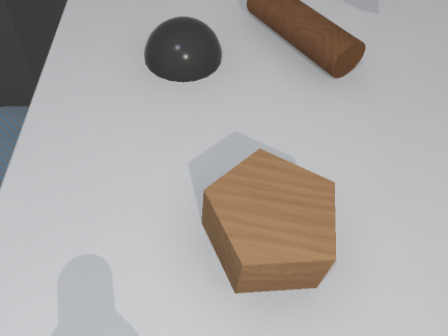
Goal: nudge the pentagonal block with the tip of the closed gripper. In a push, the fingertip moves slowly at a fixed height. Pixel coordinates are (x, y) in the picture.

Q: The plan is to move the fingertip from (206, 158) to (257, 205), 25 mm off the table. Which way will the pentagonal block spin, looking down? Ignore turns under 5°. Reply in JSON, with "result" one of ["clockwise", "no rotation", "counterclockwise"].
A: {"result": "no rotation"}
